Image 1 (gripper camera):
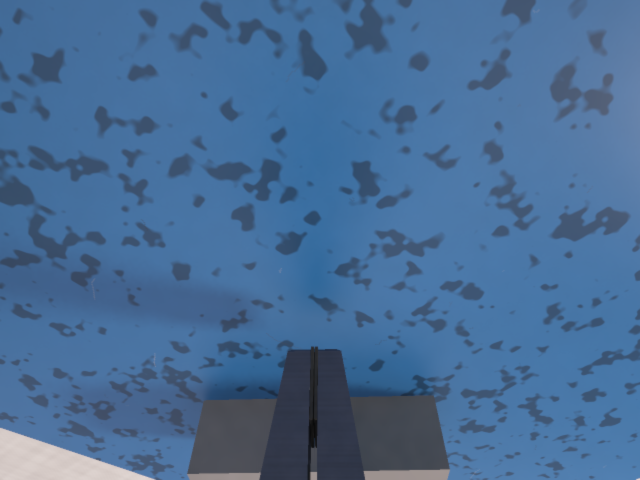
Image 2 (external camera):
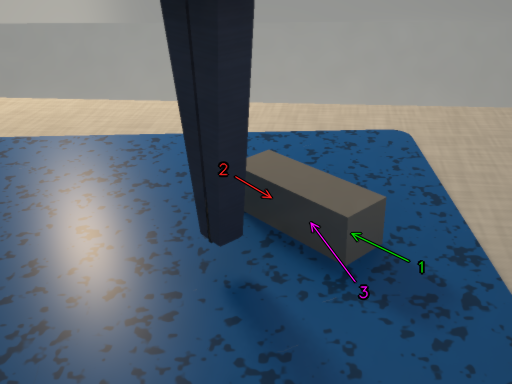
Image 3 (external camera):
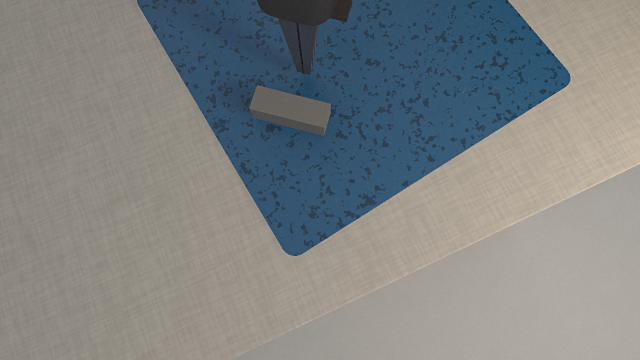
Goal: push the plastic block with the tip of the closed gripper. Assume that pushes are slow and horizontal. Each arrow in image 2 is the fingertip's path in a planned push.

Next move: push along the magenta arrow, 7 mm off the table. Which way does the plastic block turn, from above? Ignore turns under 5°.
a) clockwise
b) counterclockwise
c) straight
b
